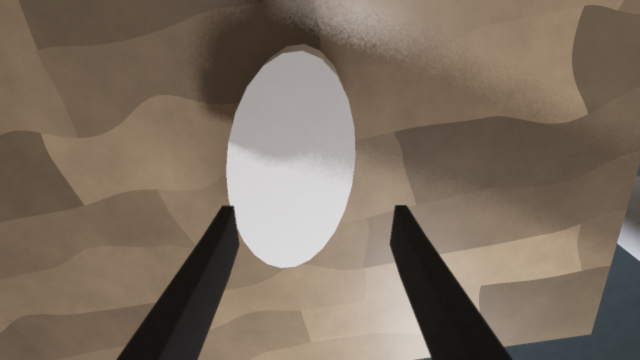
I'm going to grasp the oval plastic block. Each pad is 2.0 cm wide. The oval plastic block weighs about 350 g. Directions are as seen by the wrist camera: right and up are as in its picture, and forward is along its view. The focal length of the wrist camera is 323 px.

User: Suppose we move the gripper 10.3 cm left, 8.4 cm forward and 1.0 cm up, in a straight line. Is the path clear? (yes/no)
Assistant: yes

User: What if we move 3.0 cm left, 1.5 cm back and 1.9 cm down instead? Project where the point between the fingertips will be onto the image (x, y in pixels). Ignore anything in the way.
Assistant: (231, 282)

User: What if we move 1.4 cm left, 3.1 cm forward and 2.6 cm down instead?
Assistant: (288, 268)

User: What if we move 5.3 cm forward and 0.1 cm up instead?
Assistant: (316, 211)

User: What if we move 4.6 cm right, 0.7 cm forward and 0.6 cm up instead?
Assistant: (420, 211)
